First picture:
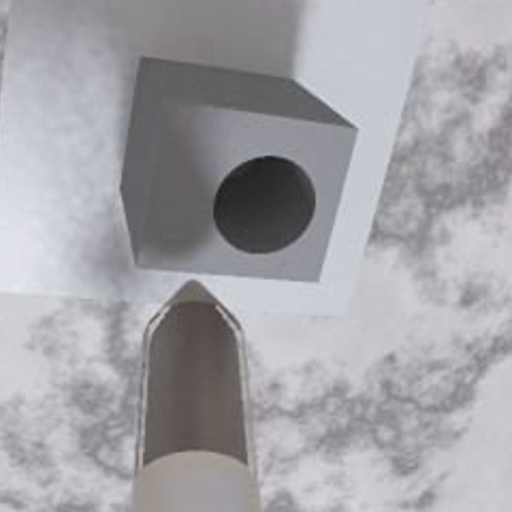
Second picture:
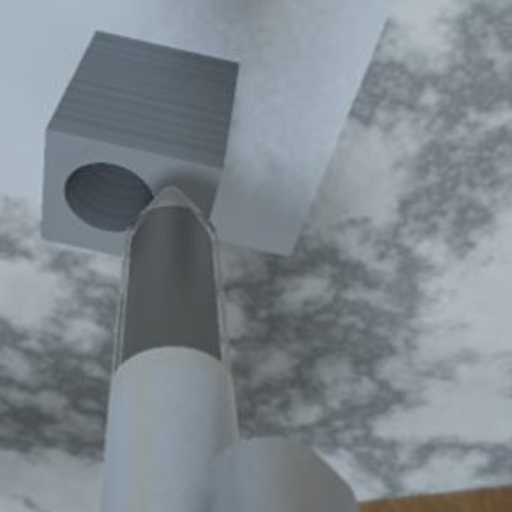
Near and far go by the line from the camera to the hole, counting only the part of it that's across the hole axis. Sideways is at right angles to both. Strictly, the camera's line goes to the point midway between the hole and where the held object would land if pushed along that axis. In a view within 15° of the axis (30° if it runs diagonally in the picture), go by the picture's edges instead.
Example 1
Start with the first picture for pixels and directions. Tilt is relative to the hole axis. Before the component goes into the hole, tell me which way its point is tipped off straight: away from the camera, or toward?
Toward
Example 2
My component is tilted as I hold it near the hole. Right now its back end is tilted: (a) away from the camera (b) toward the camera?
a
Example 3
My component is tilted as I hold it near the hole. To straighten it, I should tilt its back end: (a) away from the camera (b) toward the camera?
b
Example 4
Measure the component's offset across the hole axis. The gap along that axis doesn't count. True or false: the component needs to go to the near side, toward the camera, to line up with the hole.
True
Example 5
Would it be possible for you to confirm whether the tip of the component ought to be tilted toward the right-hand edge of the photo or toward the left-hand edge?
It ought to be tilted toward the left-hand edge.
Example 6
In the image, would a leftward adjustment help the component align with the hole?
No
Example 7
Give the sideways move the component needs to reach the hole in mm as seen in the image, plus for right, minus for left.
+19.8 mm
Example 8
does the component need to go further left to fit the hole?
no
